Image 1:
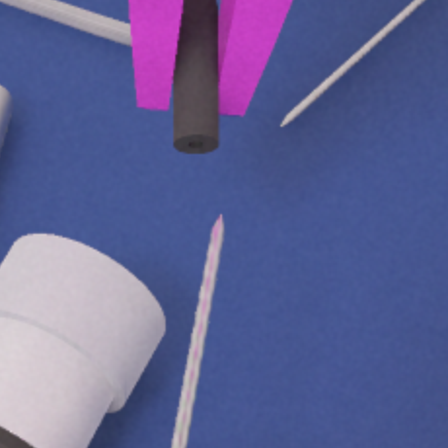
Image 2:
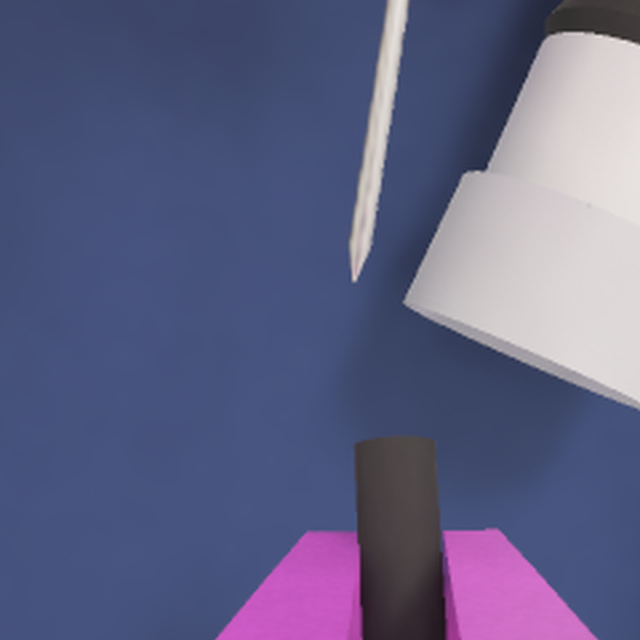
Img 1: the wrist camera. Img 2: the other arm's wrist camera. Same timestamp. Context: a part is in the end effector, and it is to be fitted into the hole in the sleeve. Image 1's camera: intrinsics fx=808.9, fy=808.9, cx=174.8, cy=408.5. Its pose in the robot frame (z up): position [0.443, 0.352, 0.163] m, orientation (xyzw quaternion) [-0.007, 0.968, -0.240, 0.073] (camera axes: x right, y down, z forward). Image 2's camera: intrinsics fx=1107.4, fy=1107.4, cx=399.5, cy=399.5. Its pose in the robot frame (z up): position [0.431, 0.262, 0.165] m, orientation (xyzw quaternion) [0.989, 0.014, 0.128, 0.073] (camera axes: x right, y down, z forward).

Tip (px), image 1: [221, 214]
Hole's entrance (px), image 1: [196, 144]
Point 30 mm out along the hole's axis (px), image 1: [197, 307]
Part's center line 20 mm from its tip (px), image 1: [203, 313]
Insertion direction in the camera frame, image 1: [-0.01, -0.99, 0.10]
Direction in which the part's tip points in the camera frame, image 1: [0.17, -0.90, 0.41]
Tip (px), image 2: [353, 281]
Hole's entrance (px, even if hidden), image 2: [394, 444]
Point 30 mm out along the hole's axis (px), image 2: [380, 172]
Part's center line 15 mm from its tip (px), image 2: [377, 129]
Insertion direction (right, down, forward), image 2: [0.05, 0.97, -0.23]
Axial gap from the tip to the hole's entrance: 15.3 mm
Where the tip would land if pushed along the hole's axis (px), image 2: [360, 432]
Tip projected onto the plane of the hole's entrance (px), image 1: [220, 128]
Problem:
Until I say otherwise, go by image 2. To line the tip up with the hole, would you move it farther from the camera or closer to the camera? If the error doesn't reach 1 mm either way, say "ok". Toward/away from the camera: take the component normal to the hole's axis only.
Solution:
Farther
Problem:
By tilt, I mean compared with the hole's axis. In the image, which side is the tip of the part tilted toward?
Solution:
Left
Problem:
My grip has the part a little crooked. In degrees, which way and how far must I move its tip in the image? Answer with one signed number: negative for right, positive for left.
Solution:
-12°
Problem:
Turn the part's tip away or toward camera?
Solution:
toward
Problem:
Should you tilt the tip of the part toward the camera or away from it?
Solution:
toward
